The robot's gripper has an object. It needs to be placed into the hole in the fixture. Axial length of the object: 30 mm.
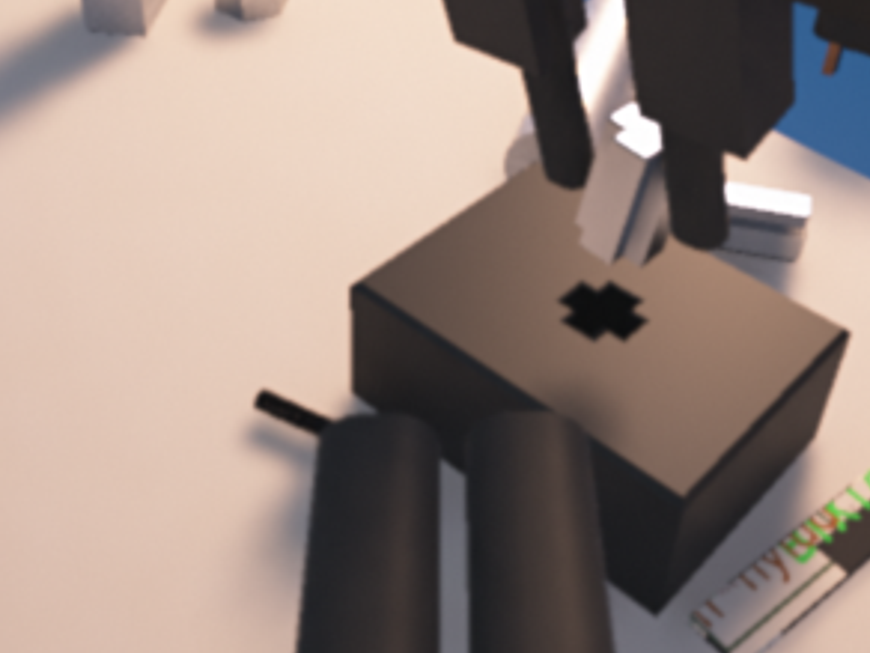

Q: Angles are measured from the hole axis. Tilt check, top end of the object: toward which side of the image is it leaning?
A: Right
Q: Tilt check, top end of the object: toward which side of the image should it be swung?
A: Left
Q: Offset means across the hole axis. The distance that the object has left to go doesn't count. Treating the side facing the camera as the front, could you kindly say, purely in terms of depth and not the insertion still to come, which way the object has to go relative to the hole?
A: Toward the back
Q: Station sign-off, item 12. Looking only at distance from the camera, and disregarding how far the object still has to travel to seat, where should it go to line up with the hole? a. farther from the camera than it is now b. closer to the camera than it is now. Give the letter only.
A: a
